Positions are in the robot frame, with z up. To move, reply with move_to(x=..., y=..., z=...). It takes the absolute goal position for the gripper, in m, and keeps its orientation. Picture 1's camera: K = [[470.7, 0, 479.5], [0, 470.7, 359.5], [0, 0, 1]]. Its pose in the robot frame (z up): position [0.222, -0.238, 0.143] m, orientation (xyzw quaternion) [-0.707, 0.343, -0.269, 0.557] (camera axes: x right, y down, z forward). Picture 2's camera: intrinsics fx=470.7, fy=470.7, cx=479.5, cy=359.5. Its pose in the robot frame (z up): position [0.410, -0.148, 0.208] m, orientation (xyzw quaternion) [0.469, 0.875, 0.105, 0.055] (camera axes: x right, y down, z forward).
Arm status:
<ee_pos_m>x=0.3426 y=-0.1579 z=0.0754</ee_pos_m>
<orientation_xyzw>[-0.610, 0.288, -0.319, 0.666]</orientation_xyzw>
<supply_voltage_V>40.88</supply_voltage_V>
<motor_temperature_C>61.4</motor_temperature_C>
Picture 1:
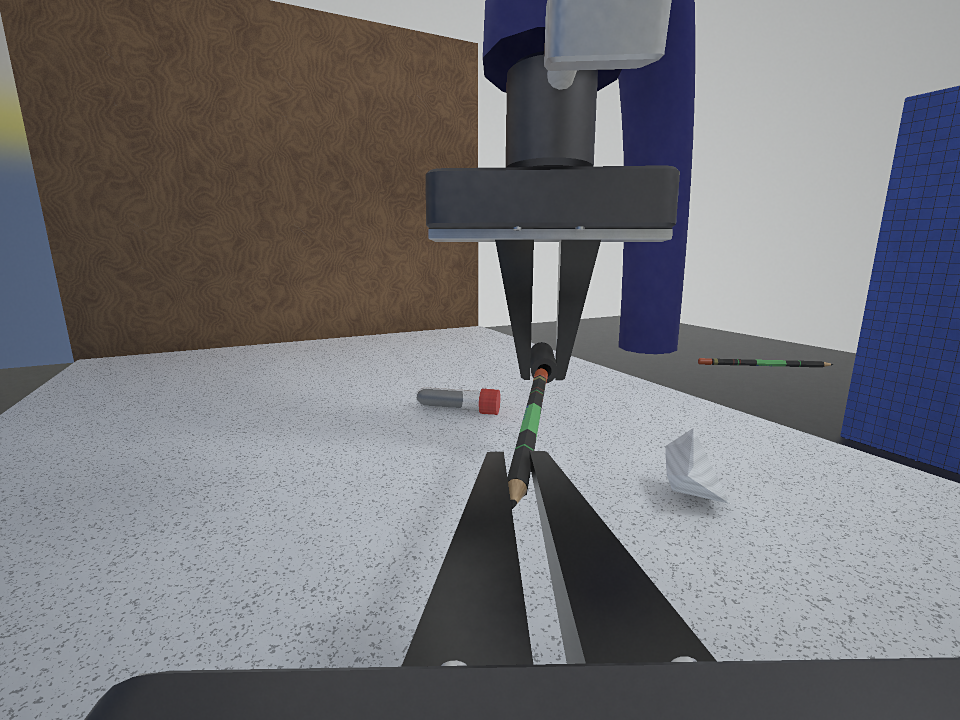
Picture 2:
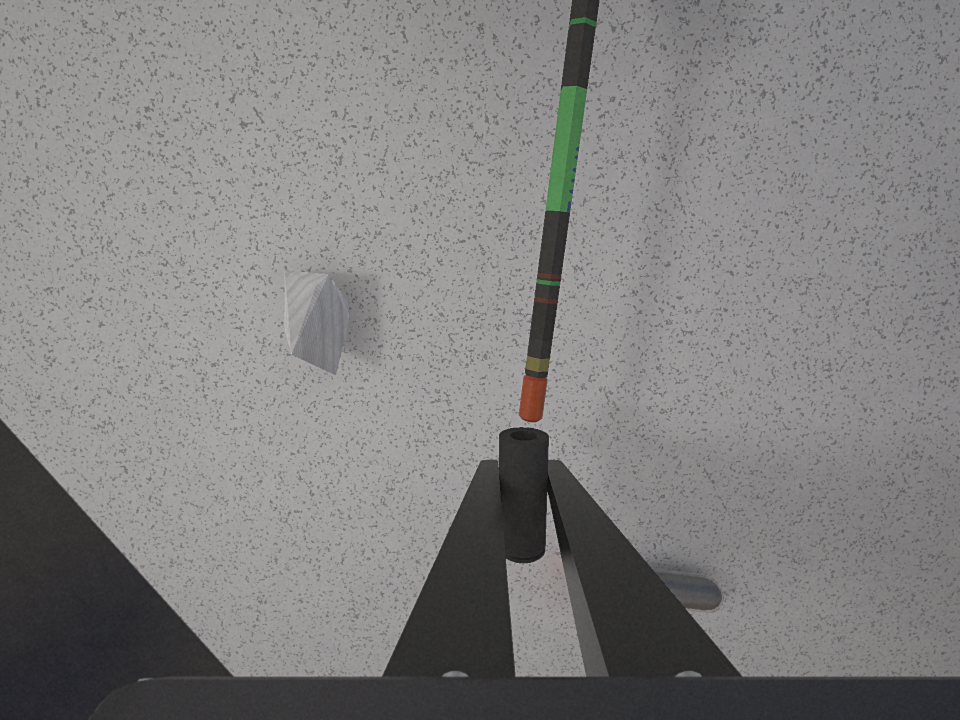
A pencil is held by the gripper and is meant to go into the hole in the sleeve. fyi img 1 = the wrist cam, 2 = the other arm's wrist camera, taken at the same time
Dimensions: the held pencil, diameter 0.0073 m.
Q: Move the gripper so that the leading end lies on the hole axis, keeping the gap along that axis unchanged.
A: move_to(x=0.3436, y=-0.1595, z=0.0759)
